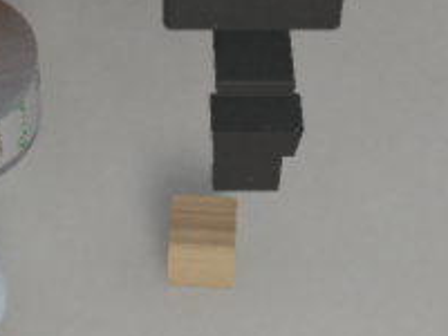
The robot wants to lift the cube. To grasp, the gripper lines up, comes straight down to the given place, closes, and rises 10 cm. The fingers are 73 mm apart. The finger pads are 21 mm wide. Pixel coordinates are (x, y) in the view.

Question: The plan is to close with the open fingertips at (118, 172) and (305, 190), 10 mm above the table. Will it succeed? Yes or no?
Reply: No
